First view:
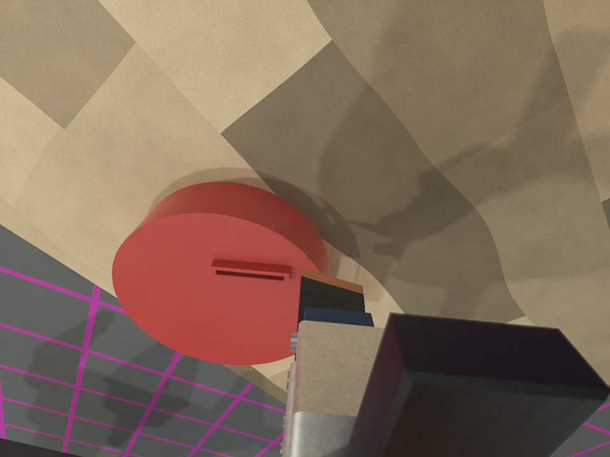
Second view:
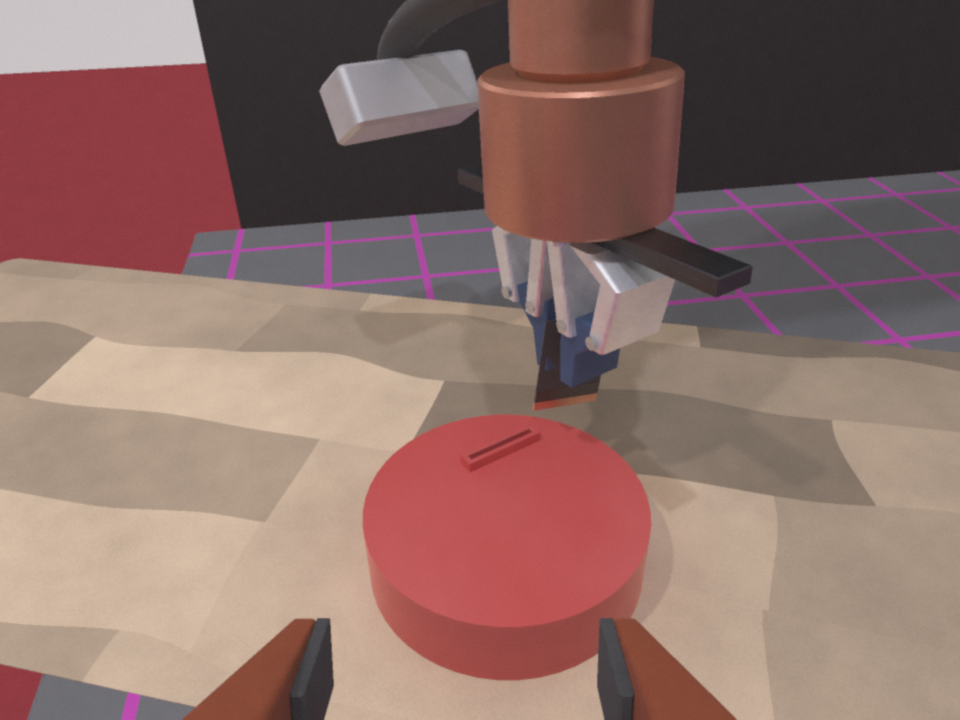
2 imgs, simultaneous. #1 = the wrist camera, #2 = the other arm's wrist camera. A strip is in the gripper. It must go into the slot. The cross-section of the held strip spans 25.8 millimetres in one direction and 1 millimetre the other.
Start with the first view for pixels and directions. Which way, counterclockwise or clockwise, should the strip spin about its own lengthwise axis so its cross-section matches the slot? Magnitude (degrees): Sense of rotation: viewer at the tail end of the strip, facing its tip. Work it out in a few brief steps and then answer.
Across its tip, its midline runs from [302, 268] to [361, 286]
Matched to the slot, that would run from [300, 274] to [365, 280]
So it's rolled about 17° clockwise
Answer: Counterclockwise, 17°

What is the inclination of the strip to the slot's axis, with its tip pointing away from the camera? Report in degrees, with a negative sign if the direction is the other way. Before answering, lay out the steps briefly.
Tip at [332, 277]
10 mm back along its center line: [333, 299]
If it were straight, that would be at [333, 296]
The difference has a component of 2.5 px farther from the camera
At about 1.94 px/mm, that's 2.5 / 1.94 = 1.3 mm
Its tail end leans asin(1.3 / 10) = 7° that way, so its tip points closer to the camera
Answer: -7

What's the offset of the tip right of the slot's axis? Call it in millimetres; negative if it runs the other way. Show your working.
Tip at [332, 277], slot at [250, 275]
Gap along the axis ≈ 0.8 mm
Pushed straight in, it lands at [332, 276]
Its miss has a component of 81.9 px right
Scale that way ≈ 2.53 px/mm
Offset = 81.9 / 2.53 = 32.4 mm
Answer: 32.4

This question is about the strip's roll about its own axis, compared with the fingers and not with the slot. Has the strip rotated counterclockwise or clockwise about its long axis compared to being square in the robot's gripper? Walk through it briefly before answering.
Across its tip, its midline runs from [302, 268] to [361, 286]
Square in the fingers, that would run from [300, 274] to [365, 280]
So it's rolled about 17° clockwise
Answer: Clockwise

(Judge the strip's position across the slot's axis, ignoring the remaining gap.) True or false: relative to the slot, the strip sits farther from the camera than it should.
False

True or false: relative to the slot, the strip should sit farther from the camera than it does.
True
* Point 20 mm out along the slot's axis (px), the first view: [238, 316]
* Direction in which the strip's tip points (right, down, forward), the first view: [0.05, -0.66, 0.75]
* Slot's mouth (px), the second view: [501, 443]
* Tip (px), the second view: [564, 404]
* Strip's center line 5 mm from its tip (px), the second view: [566, 395]
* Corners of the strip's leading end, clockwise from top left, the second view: [533, 409], [594, 399], [595, 400], [533, 410]
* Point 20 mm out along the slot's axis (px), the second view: [501, 399]
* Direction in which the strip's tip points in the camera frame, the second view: [-0.06, 0.76, 0.64]
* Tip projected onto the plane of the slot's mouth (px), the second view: [564, 406]

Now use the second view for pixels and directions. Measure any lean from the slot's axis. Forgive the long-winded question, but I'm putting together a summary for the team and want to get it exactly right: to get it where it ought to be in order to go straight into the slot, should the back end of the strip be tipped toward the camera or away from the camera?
Away

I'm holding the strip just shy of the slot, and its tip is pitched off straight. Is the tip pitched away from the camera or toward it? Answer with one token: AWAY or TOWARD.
AWAY
